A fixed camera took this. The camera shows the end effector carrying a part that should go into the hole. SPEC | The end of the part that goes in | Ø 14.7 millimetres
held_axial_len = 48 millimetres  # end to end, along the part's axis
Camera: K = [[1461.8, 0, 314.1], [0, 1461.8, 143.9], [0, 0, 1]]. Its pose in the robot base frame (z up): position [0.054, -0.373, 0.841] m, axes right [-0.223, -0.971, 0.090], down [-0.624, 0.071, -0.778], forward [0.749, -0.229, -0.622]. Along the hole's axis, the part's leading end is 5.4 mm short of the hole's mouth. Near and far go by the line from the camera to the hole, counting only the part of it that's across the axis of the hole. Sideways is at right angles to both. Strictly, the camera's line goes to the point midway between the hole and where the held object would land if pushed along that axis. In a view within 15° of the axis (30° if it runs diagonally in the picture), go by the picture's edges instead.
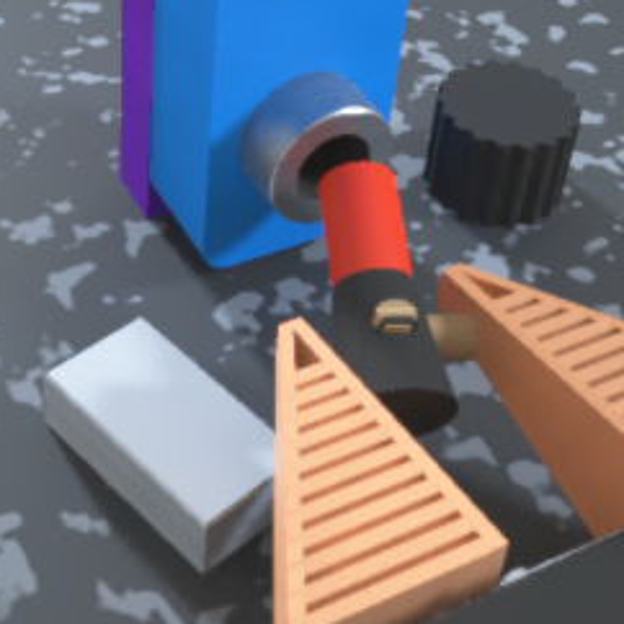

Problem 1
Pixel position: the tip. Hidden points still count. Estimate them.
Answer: [356, 182]
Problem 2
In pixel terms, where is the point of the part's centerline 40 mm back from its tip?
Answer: [386, 373]
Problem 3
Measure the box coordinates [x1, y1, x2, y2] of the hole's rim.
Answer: [298, 135, 368, 201]
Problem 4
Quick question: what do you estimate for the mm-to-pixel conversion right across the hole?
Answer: 5.2
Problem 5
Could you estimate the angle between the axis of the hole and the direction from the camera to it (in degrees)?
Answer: 50 degrees
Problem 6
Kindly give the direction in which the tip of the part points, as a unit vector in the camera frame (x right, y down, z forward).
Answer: [-0.12, -0.83, 0.55]
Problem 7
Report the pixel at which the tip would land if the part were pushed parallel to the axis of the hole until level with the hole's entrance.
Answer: [342, 165]
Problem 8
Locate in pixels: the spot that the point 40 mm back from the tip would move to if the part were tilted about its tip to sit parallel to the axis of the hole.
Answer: [474, 319]
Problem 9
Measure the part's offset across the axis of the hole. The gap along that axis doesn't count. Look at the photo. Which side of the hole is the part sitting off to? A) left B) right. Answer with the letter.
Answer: B
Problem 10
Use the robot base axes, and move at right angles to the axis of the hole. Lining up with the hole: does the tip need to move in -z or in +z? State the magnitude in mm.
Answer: -z, 0.2 mm
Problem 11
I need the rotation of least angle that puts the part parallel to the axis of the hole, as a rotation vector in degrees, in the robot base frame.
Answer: [-5, 17, 20]
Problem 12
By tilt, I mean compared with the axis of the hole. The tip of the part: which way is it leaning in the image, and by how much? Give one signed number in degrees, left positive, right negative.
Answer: -26°
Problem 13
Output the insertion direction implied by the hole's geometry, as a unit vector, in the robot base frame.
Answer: [0.96, 0.28, 0.00]
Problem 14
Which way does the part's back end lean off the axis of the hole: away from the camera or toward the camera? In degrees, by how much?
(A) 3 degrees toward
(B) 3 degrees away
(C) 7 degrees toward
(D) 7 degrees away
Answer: B
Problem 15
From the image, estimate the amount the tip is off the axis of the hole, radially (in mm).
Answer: 1.9 mm
